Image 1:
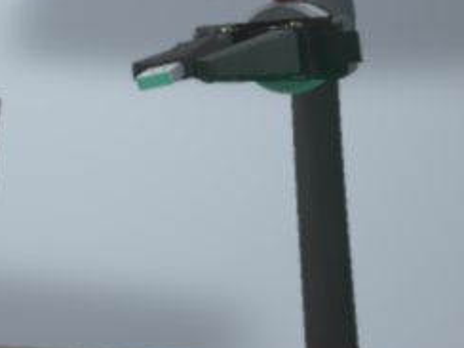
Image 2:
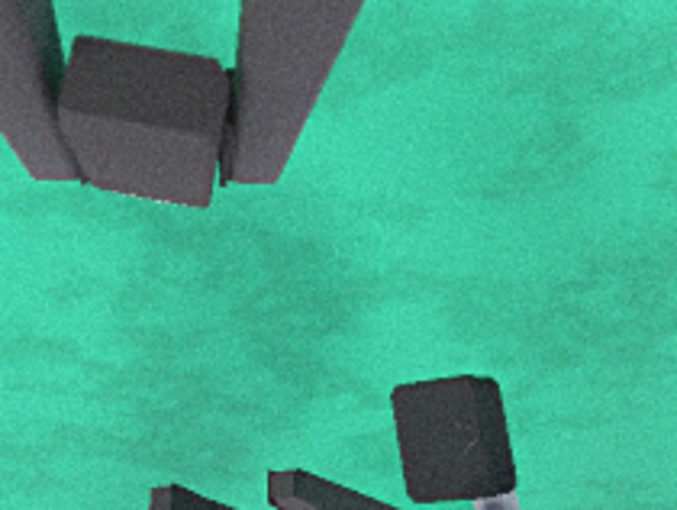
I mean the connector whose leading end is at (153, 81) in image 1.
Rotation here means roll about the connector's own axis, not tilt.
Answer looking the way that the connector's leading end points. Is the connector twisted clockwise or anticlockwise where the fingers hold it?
clockwise
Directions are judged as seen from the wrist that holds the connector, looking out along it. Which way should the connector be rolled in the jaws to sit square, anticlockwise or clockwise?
anticlockwise
